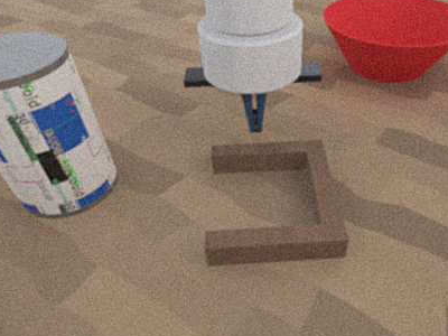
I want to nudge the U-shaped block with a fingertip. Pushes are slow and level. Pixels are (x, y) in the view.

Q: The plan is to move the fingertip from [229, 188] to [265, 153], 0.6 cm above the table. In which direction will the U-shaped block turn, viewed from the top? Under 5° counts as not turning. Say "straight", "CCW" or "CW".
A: CW
